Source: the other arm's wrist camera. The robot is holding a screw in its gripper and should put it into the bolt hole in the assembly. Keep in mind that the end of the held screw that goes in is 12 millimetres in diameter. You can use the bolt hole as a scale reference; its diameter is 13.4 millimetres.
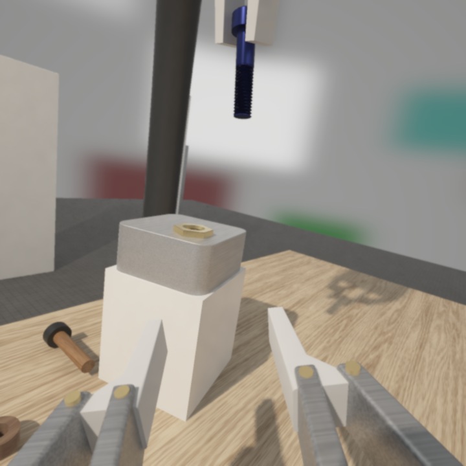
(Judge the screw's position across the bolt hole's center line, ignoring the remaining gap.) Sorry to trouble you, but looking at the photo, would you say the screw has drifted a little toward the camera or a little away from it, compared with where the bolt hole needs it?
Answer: toward

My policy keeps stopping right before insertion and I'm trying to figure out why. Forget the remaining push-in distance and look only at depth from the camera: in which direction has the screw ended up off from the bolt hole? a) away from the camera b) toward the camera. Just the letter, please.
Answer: b

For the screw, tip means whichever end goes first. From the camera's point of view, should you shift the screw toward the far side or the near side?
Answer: The far side

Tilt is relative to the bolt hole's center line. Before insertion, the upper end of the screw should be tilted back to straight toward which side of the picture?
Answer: Right

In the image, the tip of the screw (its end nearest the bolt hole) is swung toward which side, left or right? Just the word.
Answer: right

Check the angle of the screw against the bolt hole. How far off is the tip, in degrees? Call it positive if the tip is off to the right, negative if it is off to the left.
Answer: +6°

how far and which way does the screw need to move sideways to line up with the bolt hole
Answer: 22.5 mm left
